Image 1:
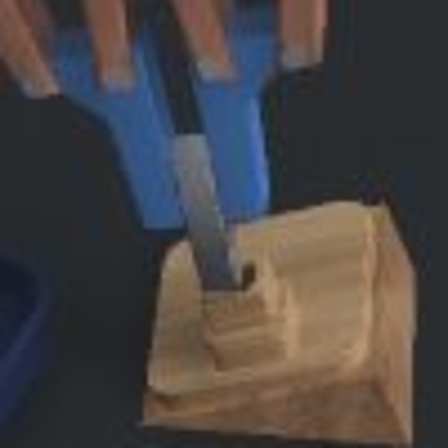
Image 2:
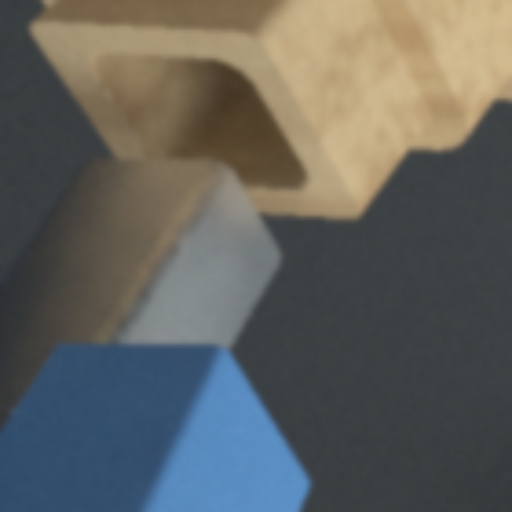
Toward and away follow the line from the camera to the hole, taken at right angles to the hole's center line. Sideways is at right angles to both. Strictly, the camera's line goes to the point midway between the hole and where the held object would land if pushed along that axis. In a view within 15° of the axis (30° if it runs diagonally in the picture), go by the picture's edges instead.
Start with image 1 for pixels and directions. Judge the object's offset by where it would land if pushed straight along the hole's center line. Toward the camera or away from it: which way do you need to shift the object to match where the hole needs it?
Away
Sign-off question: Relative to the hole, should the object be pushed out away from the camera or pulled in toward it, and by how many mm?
Out away from the camera, 3.0 mm
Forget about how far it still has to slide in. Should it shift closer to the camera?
No
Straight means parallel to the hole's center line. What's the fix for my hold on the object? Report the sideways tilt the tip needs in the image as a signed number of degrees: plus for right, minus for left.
7°
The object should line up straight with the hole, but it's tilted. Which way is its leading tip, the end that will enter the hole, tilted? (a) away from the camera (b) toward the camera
a
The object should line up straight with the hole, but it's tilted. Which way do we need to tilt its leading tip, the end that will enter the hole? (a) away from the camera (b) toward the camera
b
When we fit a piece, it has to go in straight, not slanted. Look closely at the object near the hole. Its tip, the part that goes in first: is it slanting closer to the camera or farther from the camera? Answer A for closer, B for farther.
B
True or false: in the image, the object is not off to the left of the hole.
False
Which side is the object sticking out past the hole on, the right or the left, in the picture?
left
